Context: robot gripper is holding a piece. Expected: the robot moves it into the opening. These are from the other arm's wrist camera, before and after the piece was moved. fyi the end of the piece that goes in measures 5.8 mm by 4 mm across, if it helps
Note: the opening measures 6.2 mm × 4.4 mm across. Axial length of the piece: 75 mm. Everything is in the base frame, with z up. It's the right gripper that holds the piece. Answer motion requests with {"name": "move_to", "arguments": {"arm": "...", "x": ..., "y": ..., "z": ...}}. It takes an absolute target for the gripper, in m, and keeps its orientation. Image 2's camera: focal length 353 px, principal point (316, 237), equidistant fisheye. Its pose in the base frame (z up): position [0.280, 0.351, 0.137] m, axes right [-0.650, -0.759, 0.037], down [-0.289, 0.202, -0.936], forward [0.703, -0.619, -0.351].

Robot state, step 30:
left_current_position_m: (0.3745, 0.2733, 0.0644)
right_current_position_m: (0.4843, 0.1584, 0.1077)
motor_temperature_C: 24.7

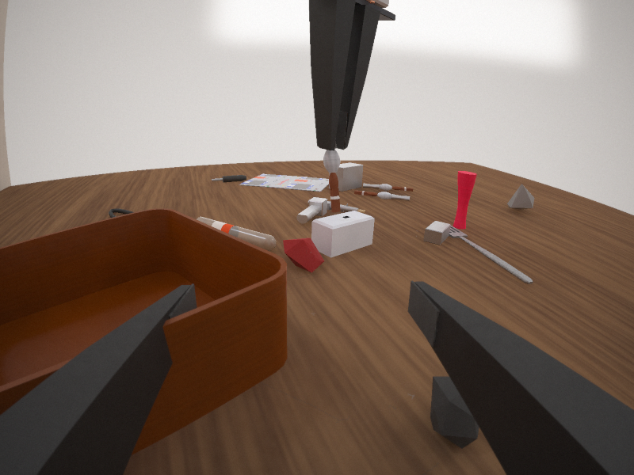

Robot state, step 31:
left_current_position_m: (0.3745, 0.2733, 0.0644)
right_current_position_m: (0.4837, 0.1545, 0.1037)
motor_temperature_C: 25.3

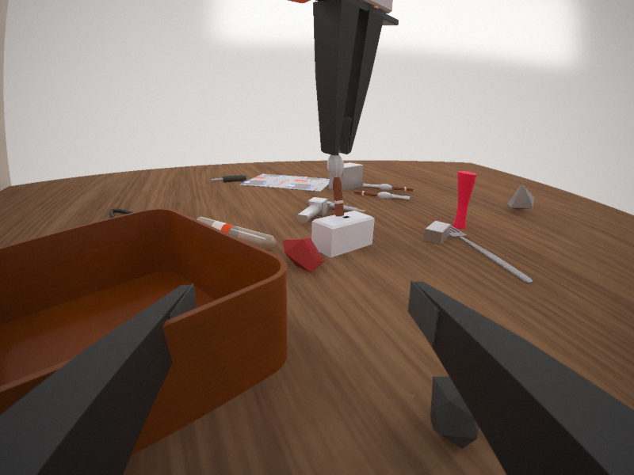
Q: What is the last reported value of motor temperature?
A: 25.3 C

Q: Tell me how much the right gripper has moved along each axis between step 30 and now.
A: (-0.0006, -0.0039, -0.0040)
